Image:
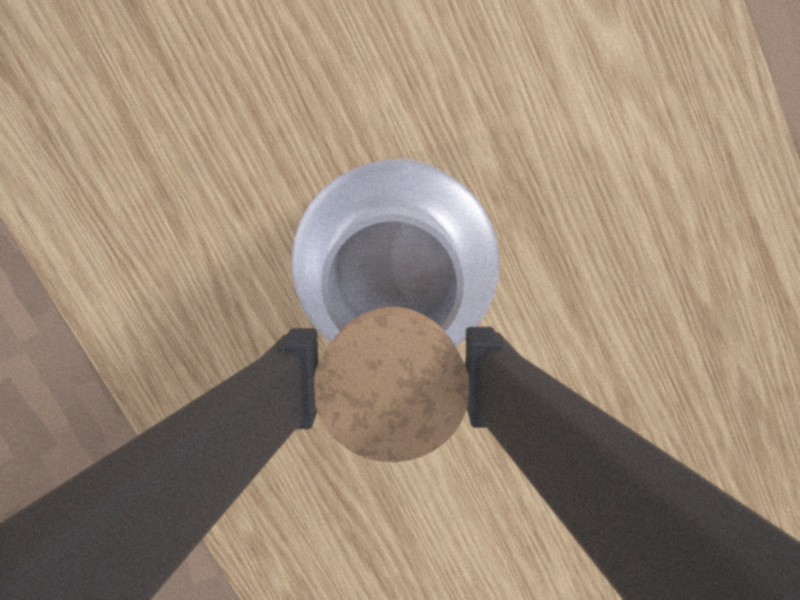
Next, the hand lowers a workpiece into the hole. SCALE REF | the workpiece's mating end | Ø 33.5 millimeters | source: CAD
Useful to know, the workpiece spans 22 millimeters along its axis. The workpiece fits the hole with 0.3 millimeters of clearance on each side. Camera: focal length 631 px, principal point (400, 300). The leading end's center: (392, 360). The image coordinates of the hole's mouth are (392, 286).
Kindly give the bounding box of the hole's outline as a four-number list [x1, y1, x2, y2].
[328, 221, 456, 347]

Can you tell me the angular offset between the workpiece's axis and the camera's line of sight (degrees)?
19°

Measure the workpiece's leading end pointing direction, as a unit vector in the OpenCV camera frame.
[0.00, -0.23, 0.97]

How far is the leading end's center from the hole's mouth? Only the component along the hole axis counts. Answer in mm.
Unclear when looking along the axis: about 0 to 16 mm. A look from the side would settle it.

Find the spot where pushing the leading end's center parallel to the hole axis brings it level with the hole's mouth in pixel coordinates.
(393, 352)

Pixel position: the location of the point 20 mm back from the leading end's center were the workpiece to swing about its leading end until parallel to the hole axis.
(390, 387)

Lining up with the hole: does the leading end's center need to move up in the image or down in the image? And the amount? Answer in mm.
up, 18.4 mm

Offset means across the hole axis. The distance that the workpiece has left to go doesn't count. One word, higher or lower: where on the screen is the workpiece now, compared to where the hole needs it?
lower

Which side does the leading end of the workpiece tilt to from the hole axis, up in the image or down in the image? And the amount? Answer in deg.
0°

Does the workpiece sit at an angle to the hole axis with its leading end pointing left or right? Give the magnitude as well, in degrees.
left, 1°
